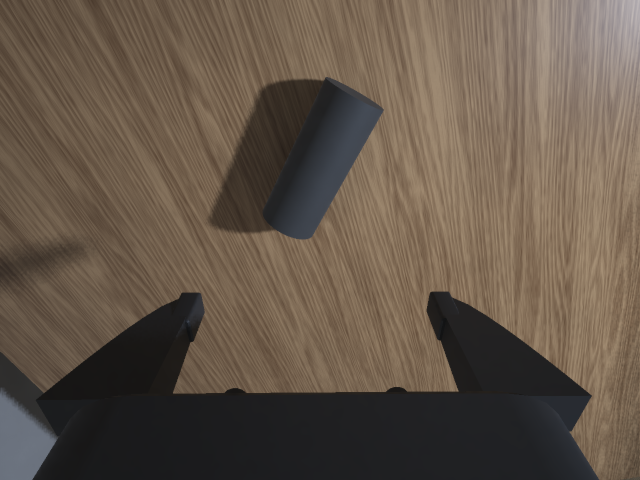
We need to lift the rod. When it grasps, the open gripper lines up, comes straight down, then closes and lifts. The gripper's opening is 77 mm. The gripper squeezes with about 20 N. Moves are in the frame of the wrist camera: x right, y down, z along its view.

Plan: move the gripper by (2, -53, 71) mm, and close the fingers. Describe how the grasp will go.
The fingers miss it, and close on air.
